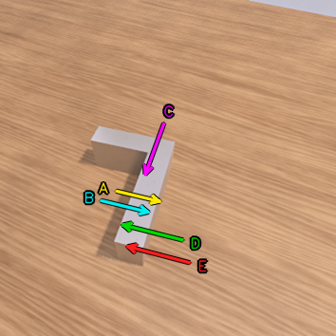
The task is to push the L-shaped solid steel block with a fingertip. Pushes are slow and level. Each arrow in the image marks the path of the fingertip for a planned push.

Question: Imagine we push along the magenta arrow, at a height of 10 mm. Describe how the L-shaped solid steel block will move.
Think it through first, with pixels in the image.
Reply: The push goes from (163, 123) to (145, 173).
In the image, it goes mostly down.
The center of mass is at (139, 180).
The push's line passes through the center of mass.
Pushing down, through the center of mass, slides it with almost no turn.
Answer: It slides along with almost no turn.
